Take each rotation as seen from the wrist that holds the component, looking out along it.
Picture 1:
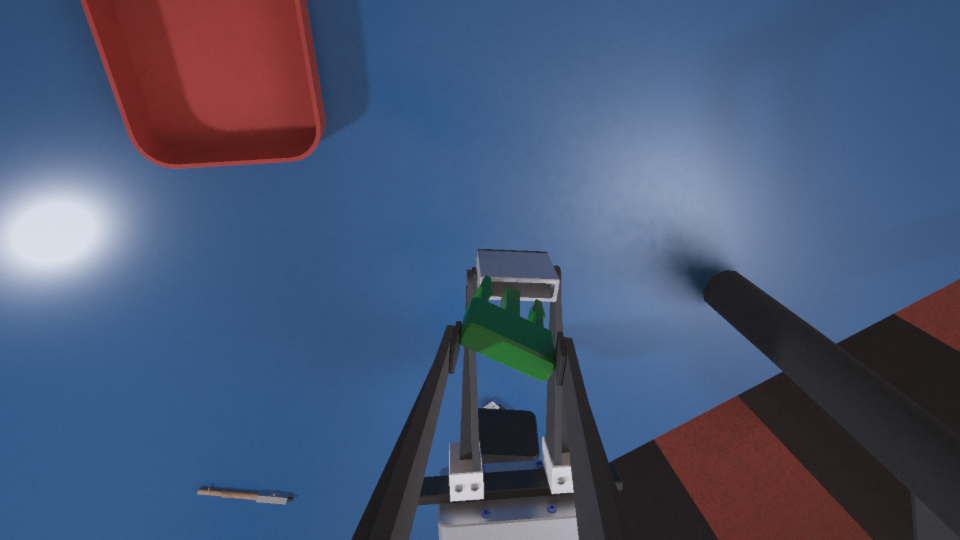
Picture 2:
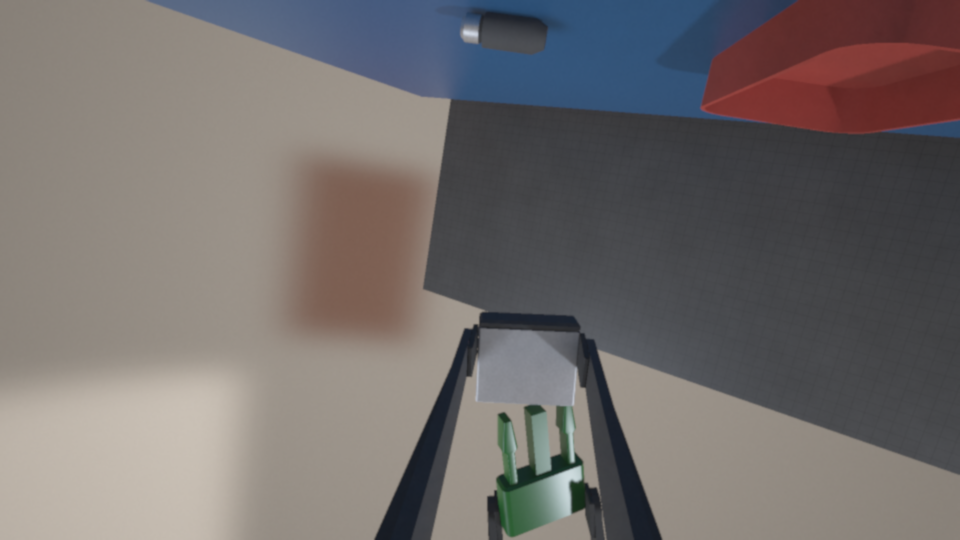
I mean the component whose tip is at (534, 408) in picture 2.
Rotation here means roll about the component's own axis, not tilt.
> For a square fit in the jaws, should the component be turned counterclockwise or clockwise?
counterclockwise
